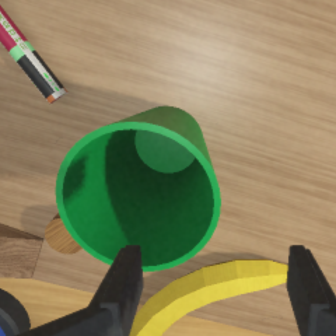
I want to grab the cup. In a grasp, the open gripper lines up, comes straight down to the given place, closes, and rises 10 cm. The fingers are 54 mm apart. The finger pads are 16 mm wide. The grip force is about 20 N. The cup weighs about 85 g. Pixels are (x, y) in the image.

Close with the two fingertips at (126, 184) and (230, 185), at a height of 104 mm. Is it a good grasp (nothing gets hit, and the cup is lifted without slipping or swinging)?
Yes
